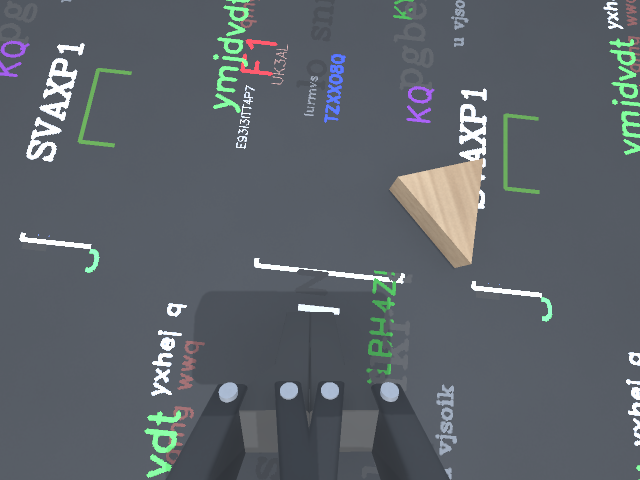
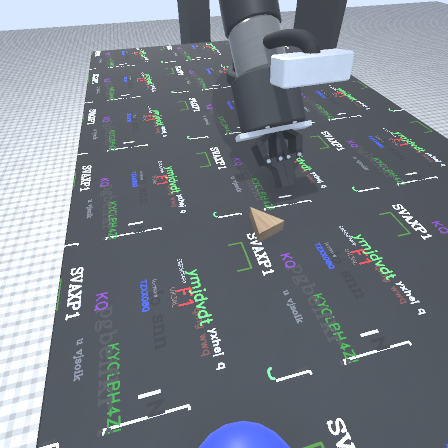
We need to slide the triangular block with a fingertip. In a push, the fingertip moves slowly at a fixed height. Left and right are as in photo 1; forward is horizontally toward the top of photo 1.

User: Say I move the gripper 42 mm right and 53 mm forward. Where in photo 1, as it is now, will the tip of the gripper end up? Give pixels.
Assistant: (419, 188)

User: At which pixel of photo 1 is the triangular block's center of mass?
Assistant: (443, 204)

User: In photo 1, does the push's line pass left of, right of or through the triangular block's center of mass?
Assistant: Left of it

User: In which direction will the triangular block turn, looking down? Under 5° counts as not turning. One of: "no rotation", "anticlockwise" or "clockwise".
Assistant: clockwise
